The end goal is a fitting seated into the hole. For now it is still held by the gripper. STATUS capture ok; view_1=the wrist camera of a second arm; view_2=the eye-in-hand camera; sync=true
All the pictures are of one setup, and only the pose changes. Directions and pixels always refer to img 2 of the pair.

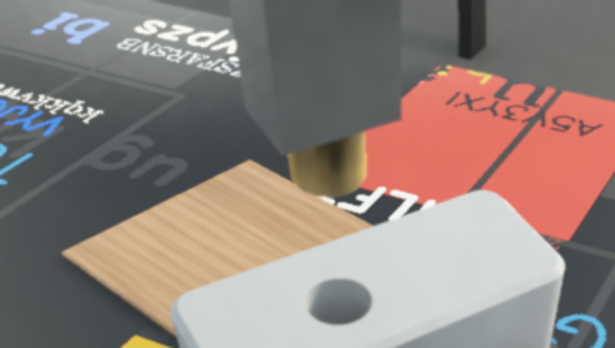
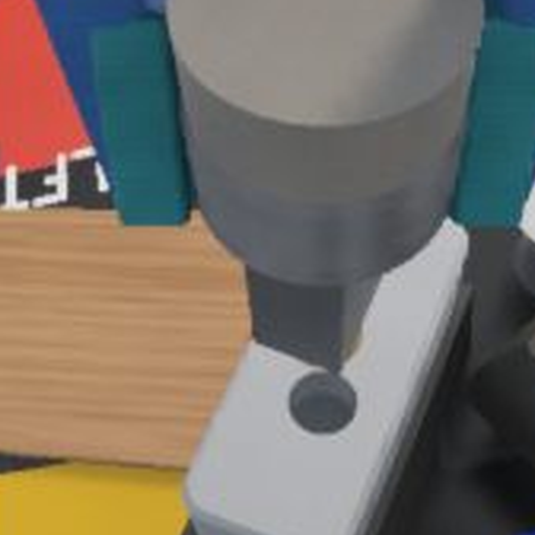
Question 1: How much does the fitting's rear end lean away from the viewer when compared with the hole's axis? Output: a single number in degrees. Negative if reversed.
0.0
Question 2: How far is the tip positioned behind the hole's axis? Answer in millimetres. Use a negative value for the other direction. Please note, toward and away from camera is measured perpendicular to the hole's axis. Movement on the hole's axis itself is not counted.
0.0
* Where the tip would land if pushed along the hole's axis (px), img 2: [322, 402]

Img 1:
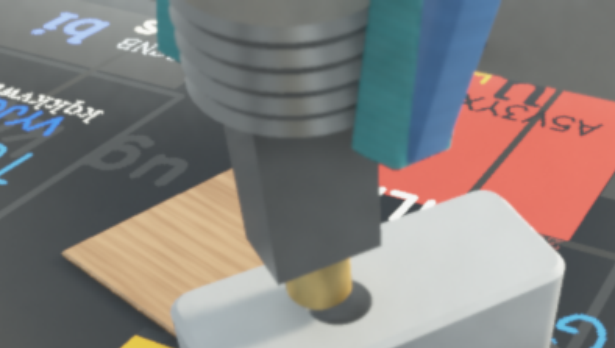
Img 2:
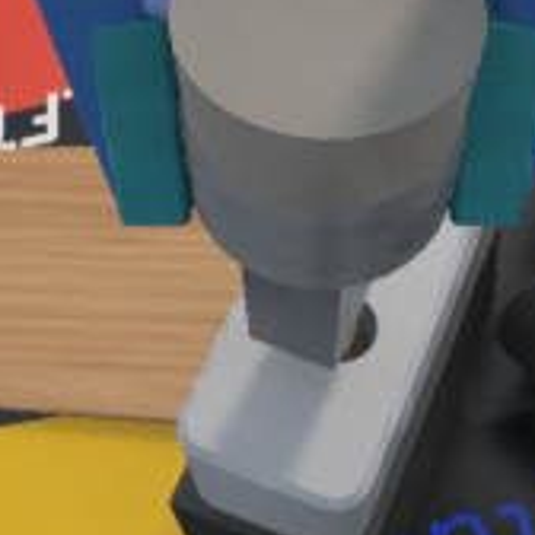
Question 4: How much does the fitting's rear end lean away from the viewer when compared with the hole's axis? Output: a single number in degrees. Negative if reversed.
-1.7
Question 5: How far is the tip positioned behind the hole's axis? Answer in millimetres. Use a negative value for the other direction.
-1.2
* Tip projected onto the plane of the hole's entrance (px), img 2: [316, 334]

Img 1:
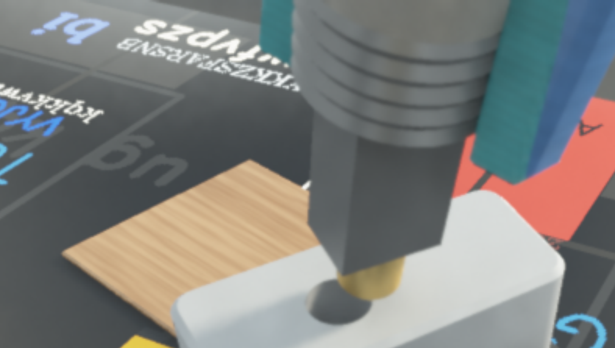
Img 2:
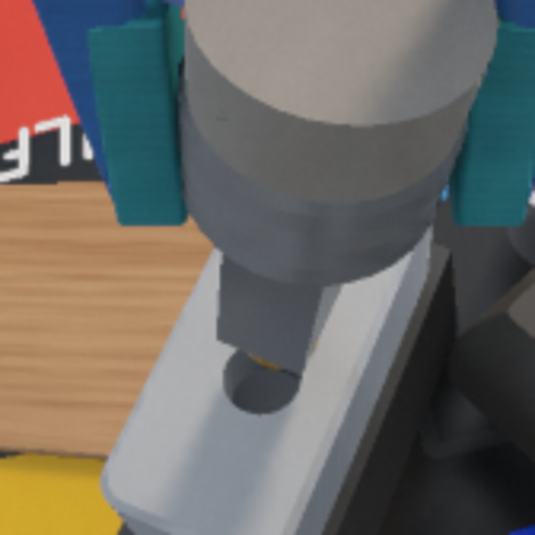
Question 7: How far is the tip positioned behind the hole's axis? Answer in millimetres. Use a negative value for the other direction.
+3.9
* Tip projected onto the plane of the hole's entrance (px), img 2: [282, 346]

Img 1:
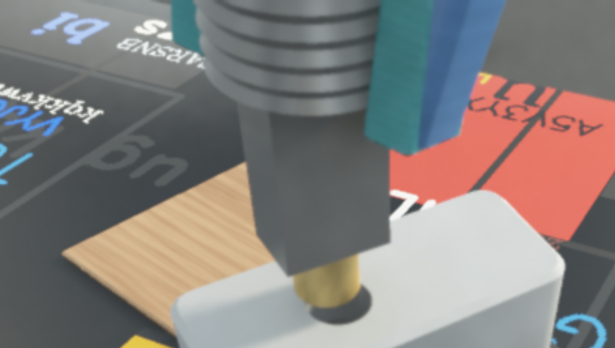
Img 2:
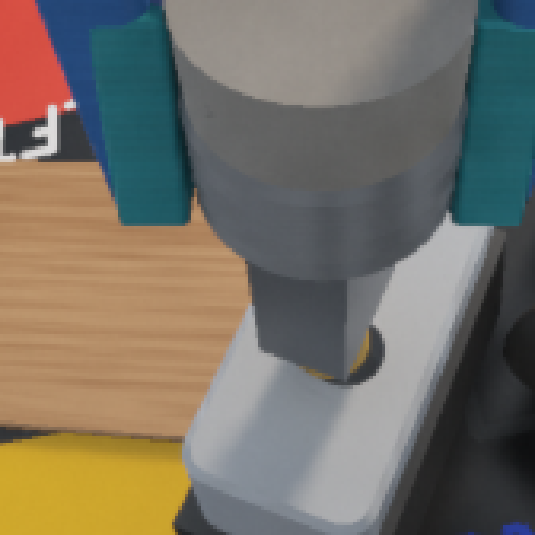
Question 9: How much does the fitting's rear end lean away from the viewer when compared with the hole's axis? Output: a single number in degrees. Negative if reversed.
+2.4
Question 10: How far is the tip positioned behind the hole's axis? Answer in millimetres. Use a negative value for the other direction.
-0.3
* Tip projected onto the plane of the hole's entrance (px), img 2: [329, 351]

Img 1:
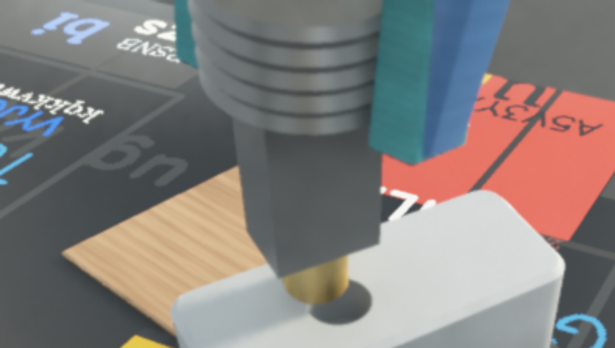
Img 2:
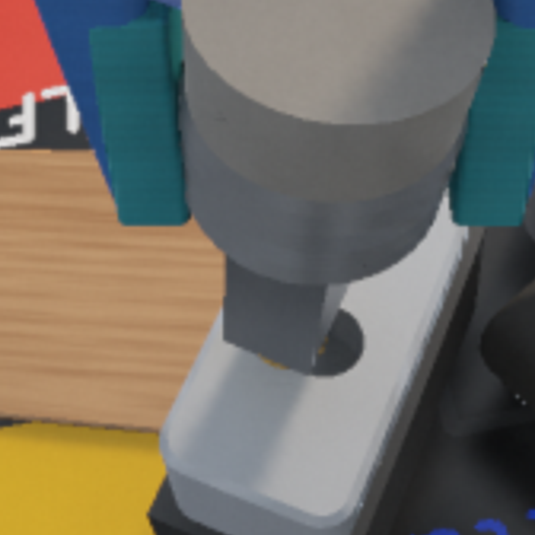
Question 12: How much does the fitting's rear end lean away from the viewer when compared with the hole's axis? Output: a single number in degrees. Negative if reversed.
+0.4
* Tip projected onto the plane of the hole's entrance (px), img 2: [287, 338]

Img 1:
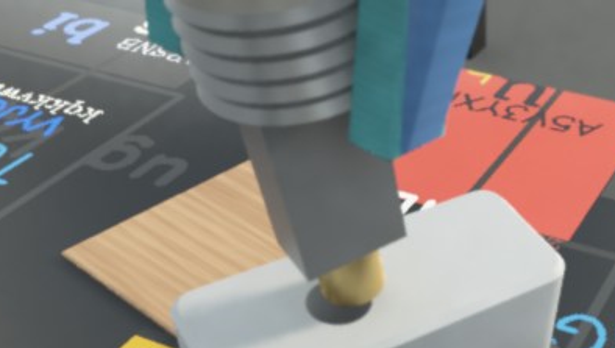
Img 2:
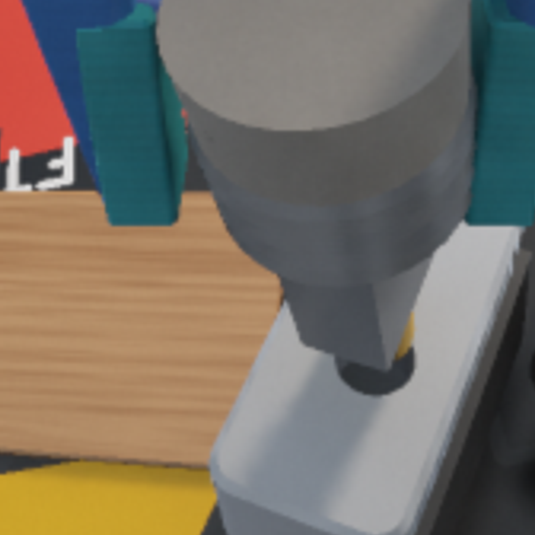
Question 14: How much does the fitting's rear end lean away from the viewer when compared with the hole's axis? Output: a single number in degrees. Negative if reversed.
-4.8
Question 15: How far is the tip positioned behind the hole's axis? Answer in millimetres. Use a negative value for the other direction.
+3.7
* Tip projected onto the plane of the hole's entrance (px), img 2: [375, 334]
